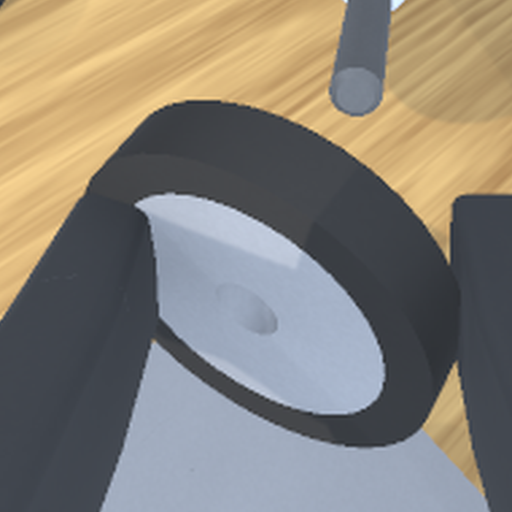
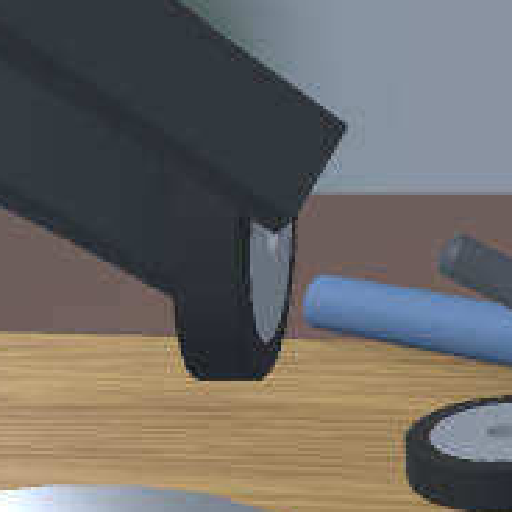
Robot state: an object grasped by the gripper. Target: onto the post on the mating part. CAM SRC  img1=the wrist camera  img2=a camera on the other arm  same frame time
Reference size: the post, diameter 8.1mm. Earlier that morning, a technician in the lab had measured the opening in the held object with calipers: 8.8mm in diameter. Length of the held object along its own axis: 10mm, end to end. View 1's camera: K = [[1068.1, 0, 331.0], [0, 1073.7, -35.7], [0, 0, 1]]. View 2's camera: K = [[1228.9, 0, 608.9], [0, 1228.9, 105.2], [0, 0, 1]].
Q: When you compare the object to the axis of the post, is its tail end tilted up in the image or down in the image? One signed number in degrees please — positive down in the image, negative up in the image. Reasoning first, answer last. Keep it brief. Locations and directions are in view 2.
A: Leading end at (273, 231)
10 mm back along its center line: (212, 230)
If it were straight, that would be at (218, 204)
The difference has a component of 26.7 px down in the image
At about 6.17 px/mm, that's 26.7 / 6.17 = 4.3 mm
Its tail end leans asin(4.3 / 10) = 25° that way, so its leading end points up in the image
Final answer: 25
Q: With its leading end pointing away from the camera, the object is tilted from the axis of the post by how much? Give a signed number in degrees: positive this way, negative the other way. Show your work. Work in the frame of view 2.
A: If it were straight, the object would be seen about 85° from end-on
It's seen about 100° from end-on
Its tail end leans 100 - 85 = 15° farther from the camera, so its leading end points closer to the camera
Final answer: -15
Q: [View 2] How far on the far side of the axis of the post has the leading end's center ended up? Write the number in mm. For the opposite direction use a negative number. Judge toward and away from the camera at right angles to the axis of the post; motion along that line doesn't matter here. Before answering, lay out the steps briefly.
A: View 2: leading end at (273, 231), post at (445, 250)
View 1: leading end at (289, 246), post at (355, 95)
Let g be the gap along the axis, d the offset away from view 2's camera, and s the offset downward in view 2
s ≈ 10.2 mm
In view 2 it looks 27.0 mm out along the axis: 0.98 g + 0.21 d = 27.0
In view 1 it looks -5.4 mm across the axis (right is positive): -0.96 d - 0.29 s = -5.4
Solving: g = 27.0 mm, d = 2.5 mm
Final answer: 2.5
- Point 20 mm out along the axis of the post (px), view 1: (345, 163)
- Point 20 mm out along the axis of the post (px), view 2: (342, 197)
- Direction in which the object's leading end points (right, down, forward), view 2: [1.00, 0.02, 0.09]
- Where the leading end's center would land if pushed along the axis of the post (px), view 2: (415, 301)
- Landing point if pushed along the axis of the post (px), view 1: (311, 143)
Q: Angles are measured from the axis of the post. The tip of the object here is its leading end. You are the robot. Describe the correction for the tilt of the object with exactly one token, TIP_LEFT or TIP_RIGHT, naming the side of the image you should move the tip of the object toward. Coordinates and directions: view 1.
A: TIP_LEFT
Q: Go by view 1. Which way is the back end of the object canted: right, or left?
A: It's canted left.
